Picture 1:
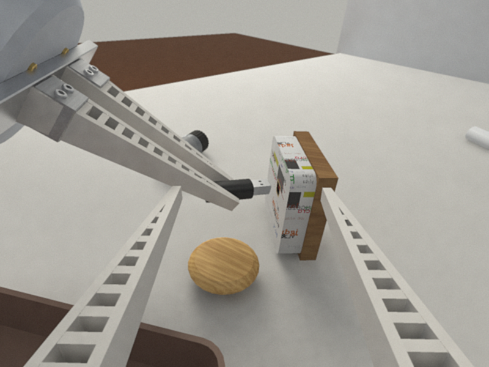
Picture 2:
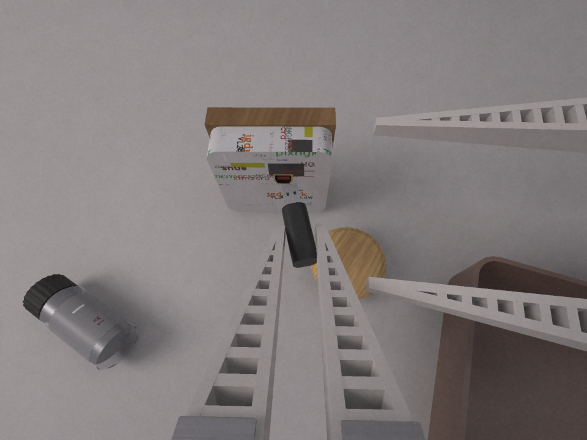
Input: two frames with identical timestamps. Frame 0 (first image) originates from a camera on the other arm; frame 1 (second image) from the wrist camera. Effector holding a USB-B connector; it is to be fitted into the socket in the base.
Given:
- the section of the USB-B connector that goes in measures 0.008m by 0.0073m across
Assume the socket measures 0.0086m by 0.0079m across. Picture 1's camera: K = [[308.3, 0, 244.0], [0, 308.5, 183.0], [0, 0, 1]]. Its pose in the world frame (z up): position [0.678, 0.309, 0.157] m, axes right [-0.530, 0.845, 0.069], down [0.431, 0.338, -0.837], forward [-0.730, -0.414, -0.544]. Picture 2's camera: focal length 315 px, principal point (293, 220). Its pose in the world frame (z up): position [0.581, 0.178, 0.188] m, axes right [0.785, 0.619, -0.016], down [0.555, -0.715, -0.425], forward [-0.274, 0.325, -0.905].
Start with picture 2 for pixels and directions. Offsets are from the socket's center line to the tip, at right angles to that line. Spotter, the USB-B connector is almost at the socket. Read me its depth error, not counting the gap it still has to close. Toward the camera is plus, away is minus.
+4 mm
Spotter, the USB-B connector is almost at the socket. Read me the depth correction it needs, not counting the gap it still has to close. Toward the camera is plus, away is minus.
-4 mm
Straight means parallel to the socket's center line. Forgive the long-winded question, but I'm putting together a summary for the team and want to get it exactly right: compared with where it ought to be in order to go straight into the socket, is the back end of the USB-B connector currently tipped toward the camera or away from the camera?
Toward
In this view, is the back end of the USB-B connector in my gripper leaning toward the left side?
No
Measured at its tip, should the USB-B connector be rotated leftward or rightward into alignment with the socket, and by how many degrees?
Rightward, 11.8°
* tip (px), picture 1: (268, 186)
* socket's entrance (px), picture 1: (278, 188)
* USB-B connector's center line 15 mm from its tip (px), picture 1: (246, 188)
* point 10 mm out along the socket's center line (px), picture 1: (263, 188)
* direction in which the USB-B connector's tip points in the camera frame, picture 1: [0.95, -0.08, 0.29]
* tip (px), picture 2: (289, 188)
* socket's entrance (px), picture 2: (283, 179)
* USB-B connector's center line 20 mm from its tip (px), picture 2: (296, 222)
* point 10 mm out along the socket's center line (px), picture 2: (282, 195)
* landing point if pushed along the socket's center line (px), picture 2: (289, 175)
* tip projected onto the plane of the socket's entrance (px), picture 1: (279, 187)
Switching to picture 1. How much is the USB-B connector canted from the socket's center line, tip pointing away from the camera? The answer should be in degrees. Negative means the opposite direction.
10.7
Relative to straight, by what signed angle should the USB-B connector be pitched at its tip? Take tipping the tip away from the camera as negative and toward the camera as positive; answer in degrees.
+10.7°
